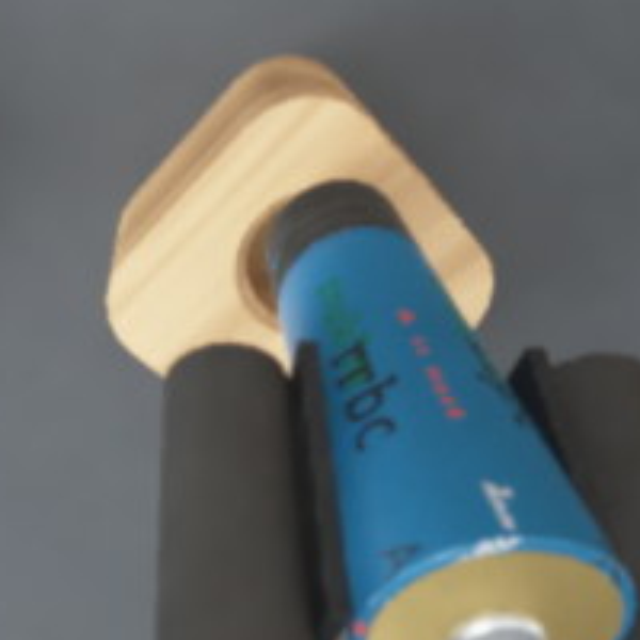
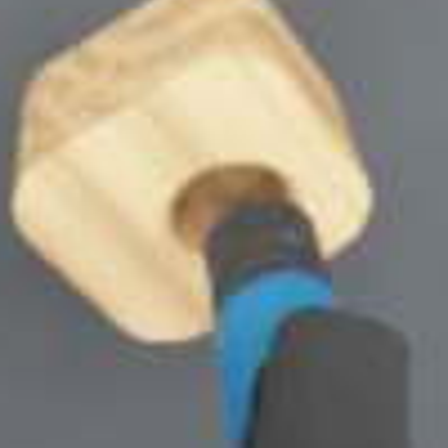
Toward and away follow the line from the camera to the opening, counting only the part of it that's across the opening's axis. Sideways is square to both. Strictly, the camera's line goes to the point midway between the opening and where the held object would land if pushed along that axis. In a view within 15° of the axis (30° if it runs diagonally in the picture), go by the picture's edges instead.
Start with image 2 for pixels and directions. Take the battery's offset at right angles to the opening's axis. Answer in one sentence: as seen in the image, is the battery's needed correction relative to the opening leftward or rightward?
Its needed correction is leftward.
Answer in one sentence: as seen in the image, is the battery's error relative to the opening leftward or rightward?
Its error is rightward.
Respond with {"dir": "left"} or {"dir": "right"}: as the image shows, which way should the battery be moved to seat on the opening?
{"dir": "left"}
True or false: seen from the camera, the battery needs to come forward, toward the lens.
True
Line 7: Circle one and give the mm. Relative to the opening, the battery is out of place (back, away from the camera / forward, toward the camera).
Back, away from the camera, 3.1 mm
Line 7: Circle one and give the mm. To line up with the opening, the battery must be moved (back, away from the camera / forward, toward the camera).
Forward, toward the camera, 3.1 mm
